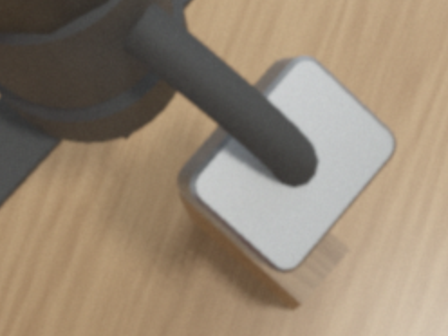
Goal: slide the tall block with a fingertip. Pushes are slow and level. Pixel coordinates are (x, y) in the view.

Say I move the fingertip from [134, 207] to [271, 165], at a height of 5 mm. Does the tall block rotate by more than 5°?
Yes
